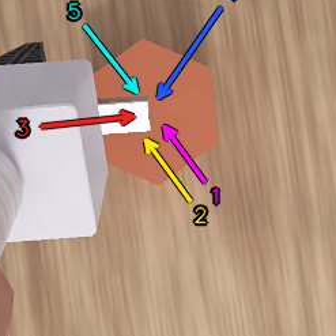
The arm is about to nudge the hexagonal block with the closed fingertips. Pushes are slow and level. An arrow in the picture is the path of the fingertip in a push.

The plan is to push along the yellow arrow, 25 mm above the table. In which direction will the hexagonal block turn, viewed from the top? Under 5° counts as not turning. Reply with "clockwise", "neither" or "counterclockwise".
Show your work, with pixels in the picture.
The push goes from [189, 200] to [146, 140].
In the picture, it goes mostly up.
The center of mass is at [153, 112].
The push's line passes left of the center of mass.
Pushing up, left of the center of mass, turns it clockwise.
Answer: clockwise
